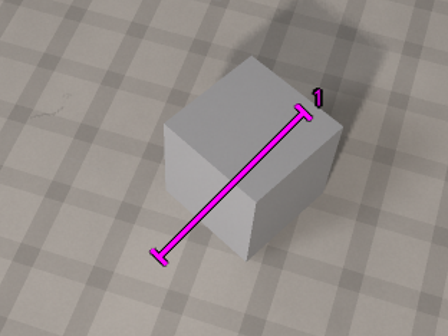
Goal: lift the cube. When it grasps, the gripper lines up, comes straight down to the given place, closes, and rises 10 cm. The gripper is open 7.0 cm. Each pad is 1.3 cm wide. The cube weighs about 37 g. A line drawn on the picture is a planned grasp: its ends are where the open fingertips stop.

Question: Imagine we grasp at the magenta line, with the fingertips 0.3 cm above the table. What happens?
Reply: It's held firmly, and lifts cleanly.
